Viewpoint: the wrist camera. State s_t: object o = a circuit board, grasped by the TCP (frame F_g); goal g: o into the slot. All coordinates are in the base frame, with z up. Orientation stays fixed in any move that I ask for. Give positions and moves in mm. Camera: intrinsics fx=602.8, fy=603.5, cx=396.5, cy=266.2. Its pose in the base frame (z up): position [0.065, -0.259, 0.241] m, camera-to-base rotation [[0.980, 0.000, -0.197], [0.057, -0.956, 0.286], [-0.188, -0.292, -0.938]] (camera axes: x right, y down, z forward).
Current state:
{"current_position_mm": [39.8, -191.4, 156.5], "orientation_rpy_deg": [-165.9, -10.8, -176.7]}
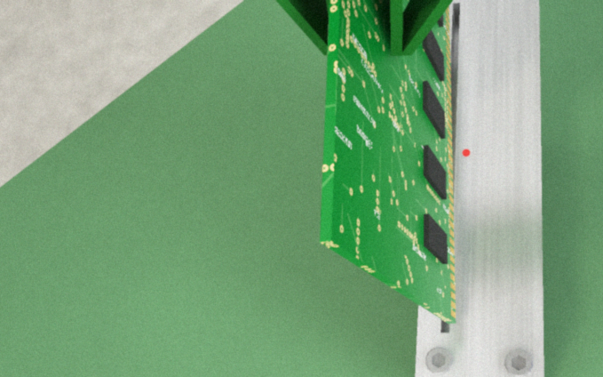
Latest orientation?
[-165.9, -10.8, -176.7]
